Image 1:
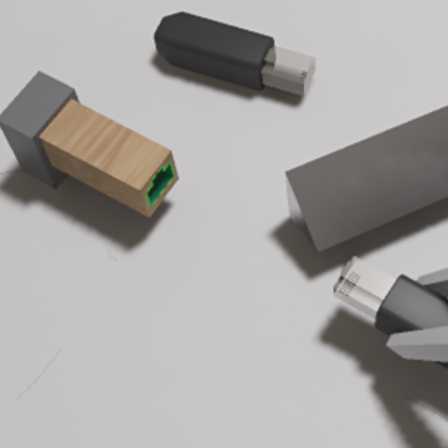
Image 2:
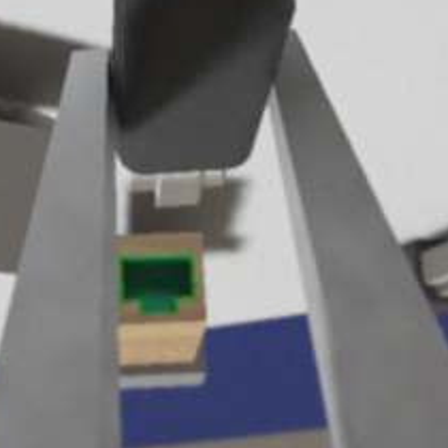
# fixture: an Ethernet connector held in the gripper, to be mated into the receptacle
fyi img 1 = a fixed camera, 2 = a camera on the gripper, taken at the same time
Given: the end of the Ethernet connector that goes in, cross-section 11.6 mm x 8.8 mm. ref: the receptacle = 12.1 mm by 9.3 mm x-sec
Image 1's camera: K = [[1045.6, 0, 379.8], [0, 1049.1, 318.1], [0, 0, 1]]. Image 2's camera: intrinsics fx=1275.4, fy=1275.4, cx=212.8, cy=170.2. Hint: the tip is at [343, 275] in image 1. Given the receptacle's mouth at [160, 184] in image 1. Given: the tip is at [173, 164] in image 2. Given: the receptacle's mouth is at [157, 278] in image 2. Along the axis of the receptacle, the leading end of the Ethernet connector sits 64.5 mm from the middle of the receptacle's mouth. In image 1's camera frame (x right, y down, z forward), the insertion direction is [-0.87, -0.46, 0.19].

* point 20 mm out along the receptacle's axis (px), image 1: [215, 213]
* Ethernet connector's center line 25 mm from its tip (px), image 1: [417, 317]
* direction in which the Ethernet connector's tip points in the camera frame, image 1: [-0.86, -0.48, 0.15]
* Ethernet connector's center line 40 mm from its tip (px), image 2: [198, 7]
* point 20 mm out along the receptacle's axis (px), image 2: [162, 246]
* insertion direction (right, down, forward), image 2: [-0.08, 0.33, 0.94]
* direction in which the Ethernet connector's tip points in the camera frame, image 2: [-0.09, 0.37, 0.93]
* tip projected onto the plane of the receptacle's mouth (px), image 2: [154, 288]
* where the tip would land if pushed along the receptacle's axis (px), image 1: [160, 179]

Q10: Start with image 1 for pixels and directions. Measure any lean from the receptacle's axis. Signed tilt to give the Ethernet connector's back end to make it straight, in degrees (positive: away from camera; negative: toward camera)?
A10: -2°

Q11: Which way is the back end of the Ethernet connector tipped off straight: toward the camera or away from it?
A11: The back end is tipped away from the camera.

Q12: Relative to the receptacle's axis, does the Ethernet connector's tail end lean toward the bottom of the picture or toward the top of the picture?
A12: down

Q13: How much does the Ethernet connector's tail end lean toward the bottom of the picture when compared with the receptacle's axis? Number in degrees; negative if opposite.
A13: 2

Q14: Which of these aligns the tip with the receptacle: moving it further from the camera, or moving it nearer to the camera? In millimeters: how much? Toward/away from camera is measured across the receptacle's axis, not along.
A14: further, 1.5 mm

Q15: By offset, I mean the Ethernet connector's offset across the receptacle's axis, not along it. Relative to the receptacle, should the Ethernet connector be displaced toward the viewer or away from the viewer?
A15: Away from the viewer

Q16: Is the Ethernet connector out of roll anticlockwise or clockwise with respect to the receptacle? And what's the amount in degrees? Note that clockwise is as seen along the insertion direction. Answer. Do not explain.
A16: anticlockwise, 2°
